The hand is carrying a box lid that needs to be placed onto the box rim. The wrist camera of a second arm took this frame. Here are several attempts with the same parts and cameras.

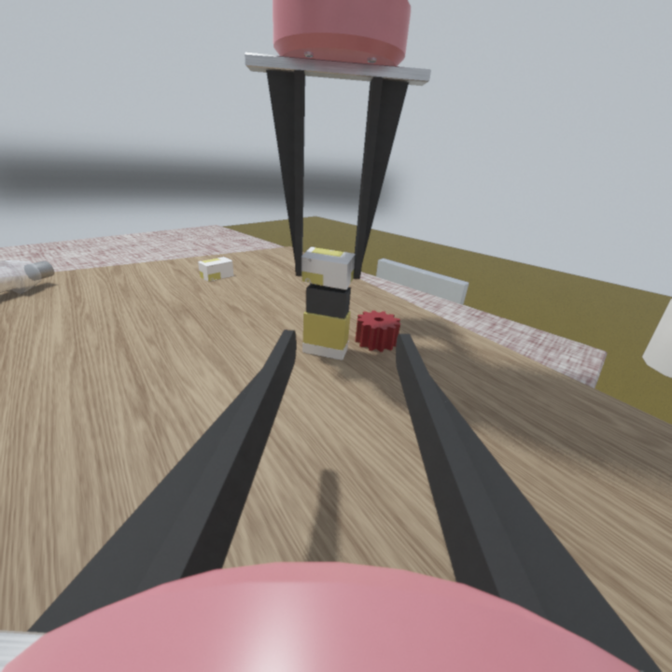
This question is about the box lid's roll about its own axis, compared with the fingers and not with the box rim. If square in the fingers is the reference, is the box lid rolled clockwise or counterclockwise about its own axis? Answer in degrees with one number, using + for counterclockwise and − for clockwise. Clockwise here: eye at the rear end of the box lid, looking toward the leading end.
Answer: -21
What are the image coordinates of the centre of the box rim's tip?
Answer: (328, 287)
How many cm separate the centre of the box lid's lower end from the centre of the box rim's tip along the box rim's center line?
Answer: 0.49 cm

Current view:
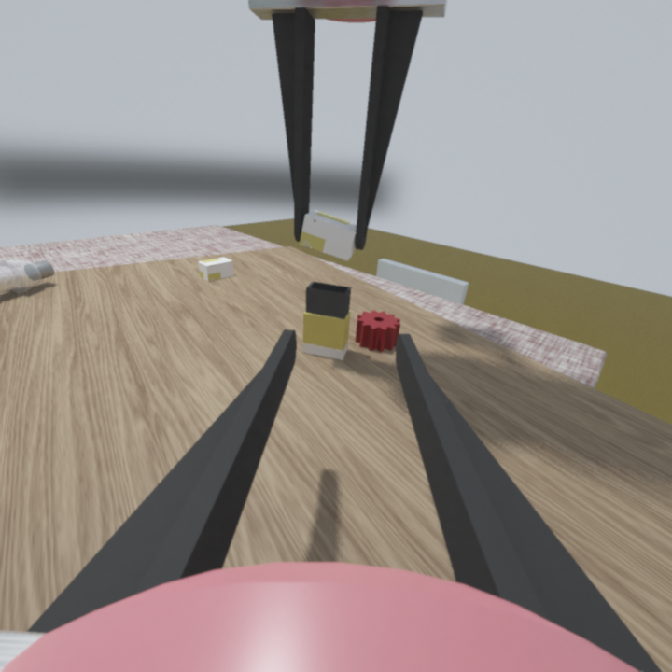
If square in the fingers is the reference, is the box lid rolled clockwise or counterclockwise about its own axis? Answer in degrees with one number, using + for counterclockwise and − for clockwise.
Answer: 0
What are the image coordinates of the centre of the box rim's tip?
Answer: (328, 287)
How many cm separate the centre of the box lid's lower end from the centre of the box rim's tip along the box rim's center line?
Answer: 3.17 cm

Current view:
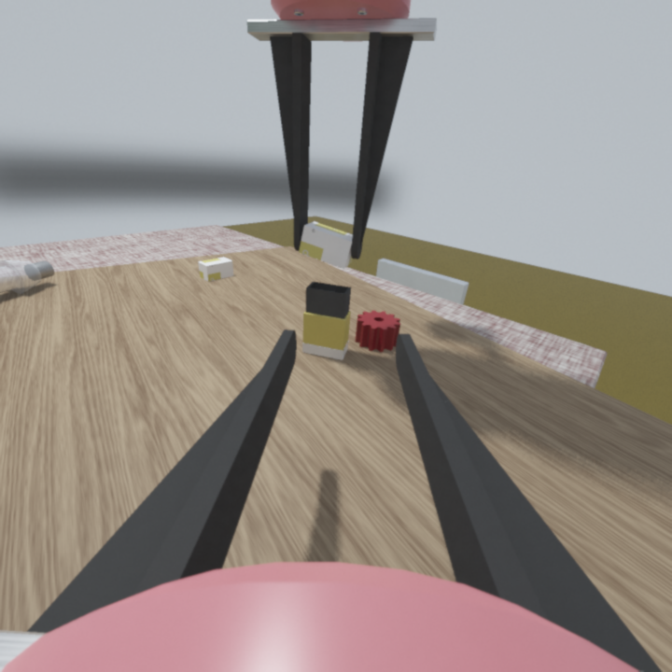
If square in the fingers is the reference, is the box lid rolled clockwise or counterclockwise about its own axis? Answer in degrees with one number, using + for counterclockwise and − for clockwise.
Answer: -1
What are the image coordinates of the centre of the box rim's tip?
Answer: (328, 287)
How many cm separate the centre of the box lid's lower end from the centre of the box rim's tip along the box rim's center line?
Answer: 2.26 cm

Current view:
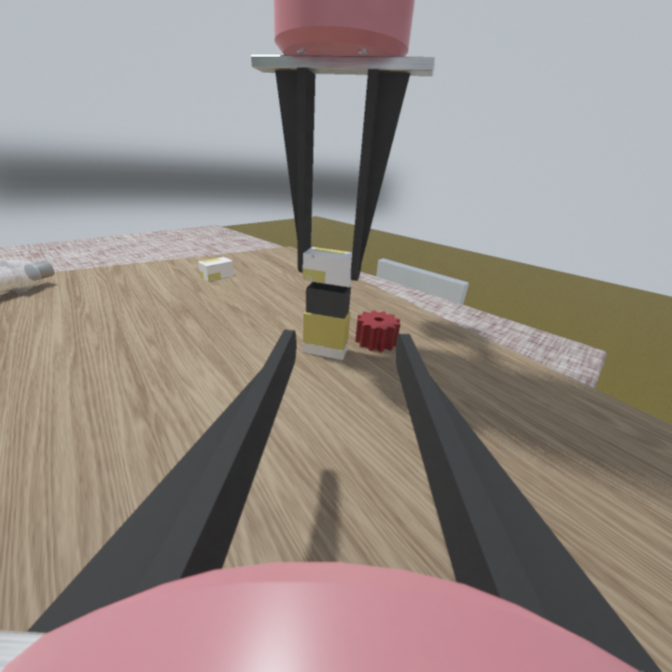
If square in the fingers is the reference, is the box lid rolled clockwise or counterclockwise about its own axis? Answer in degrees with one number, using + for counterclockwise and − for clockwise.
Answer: 0
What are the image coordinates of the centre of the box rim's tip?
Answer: (328, 287)
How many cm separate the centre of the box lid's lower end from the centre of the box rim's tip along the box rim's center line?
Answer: 0.66 cm

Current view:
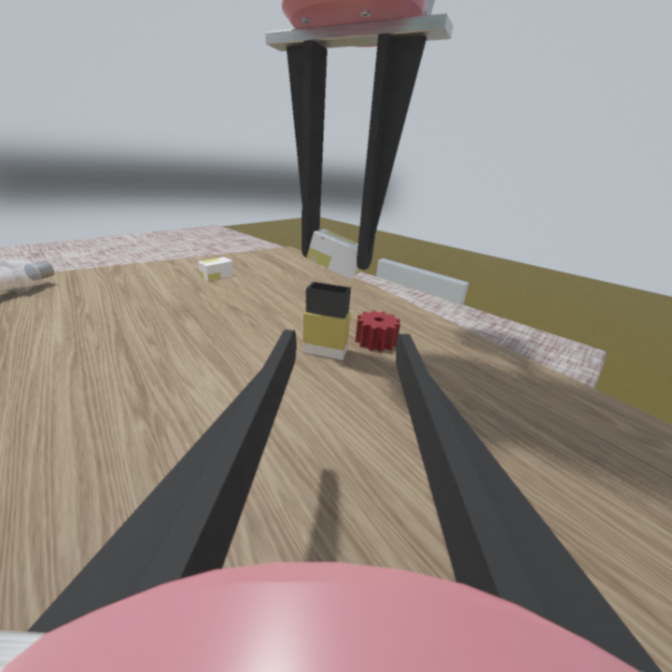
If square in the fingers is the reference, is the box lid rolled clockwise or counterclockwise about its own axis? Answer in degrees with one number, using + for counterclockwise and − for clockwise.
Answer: 9
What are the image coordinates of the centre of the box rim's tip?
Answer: (328, 287)
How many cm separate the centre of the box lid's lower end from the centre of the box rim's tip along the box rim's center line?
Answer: 1.91 cm

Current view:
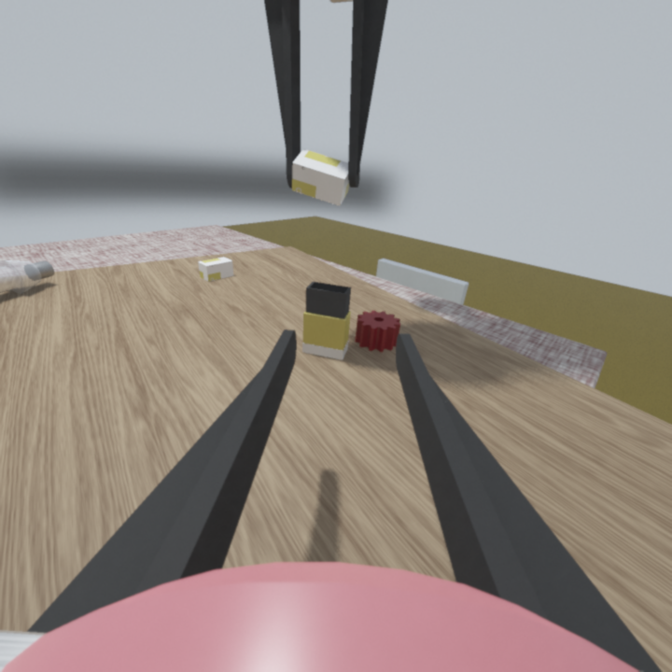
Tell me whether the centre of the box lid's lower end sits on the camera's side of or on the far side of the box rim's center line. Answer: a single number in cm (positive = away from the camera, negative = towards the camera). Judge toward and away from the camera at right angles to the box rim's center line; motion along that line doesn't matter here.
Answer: 1.49
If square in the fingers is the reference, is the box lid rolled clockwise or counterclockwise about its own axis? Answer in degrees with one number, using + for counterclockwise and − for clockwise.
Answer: -6
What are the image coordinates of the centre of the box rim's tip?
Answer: (328, 287)
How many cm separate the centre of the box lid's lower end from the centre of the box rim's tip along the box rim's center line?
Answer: 6.79 cm

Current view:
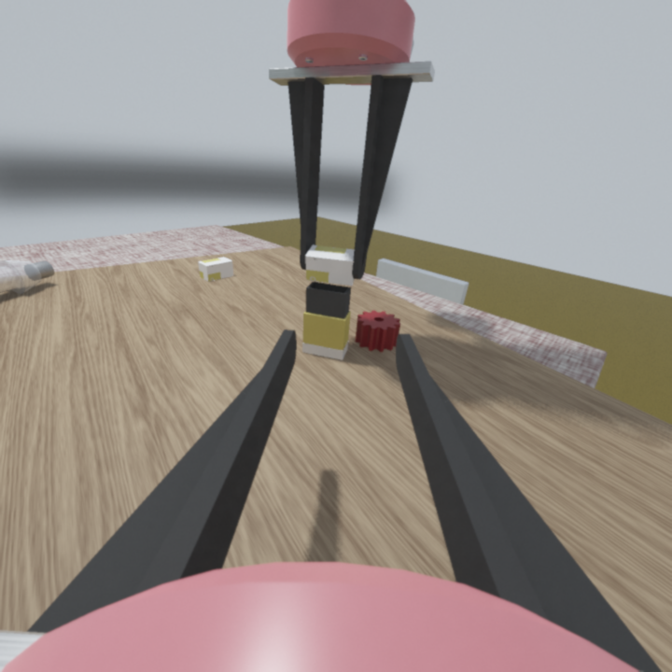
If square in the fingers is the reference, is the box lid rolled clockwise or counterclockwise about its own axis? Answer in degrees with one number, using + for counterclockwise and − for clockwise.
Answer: 12
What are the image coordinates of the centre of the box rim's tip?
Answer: (328, 287)
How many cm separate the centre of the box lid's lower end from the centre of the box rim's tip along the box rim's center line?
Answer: 0.63 cm

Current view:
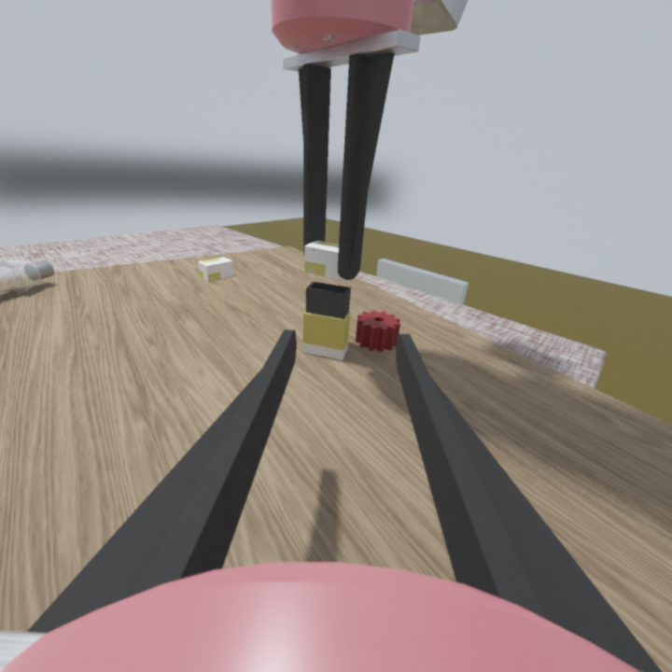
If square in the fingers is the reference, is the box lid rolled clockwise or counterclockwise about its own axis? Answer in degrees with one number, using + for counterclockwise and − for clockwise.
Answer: 29
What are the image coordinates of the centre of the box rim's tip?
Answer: (328, 287)
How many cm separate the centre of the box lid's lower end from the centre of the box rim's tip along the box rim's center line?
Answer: 1.08 cm
